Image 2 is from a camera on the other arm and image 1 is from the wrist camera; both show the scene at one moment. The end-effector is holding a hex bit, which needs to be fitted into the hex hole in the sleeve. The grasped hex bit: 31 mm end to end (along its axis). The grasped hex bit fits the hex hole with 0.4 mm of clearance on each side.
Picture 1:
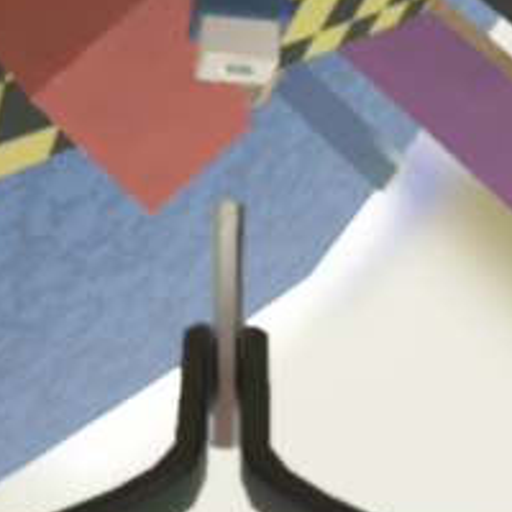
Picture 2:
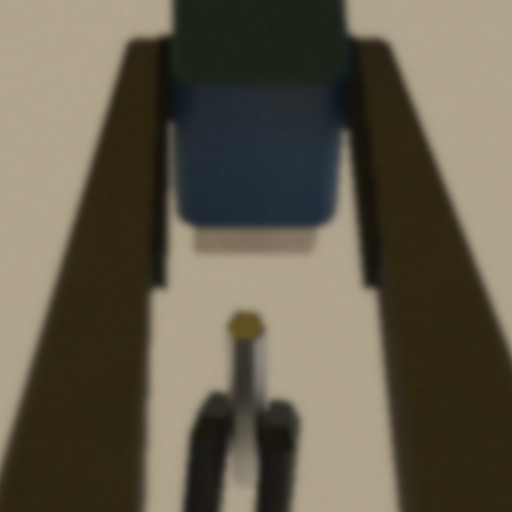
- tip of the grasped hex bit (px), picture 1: (229, 203)
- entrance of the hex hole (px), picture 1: (236, 71)
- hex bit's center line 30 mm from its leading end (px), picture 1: (226, 441)
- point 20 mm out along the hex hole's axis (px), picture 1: (231, 220)
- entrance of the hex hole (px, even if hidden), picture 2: (253, 211)
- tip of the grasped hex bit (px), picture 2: (246, 325)
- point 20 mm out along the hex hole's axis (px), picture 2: (249, 341)
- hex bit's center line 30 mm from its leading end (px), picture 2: (247, 471)
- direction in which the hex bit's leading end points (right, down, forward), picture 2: [-0.02, -0.63, -0.78]
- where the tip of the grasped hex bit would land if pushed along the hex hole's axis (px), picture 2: (249, 208)
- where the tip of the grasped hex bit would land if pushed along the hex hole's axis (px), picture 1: (233, 71)
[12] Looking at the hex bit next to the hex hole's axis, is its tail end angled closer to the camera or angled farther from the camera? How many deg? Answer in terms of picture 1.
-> farther, 3°
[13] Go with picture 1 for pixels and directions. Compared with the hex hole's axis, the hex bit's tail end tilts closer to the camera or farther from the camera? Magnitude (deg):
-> farther, 3°
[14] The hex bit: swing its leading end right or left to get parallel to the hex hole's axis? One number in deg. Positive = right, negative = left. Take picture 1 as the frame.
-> 1
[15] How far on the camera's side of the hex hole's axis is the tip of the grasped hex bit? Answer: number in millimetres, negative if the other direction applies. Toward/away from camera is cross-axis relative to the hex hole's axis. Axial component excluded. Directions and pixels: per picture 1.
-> -0.3
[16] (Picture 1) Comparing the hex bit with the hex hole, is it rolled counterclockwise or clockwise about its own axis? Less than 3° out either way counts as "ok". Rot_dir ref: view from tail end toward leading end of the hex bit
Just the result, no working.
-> counterclockwise
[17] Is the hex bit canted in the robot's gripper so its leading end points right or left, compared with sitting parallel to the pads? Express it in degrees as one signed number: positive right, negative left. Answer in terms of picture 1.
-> 0
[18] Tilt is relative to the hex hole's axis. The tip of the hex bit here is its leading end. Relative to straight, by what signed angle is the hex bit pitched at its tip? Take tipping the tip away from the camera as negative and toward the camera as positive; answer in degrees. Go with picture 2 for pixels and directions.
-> +3°
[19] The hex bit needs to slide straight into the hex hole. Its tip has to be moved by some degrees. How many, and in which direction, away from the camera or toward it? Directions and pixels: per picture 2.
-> 3 degrees, away from the camera.
